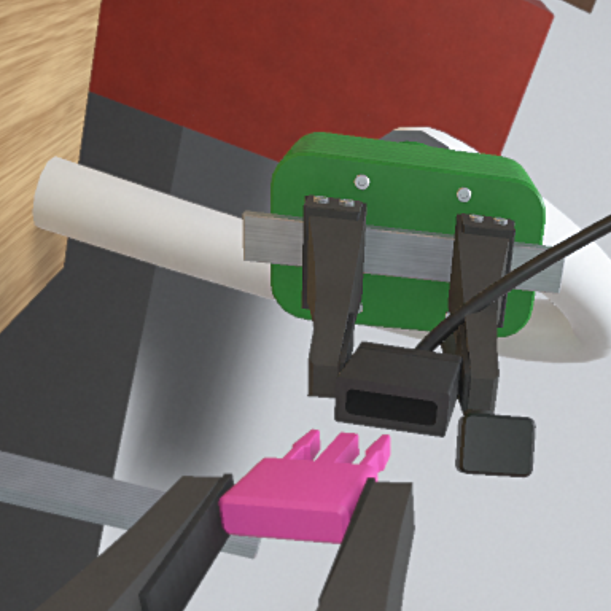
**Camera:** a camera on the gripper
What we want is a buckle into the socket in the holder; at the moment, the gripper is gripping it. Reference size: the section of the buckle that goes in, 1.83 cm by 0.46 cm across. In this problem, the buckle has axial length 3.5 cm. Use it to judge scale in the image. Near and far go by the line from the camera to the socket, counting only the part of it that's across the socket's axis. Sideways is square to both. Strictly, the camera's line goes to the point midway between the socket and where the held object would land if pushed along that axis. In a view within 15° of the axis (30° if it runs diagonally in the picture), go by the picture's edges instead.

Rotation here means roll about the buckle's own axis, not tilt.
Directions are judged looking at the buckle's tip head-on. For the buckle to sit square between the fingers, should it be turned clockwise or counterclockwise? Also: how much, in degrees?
0 degrees
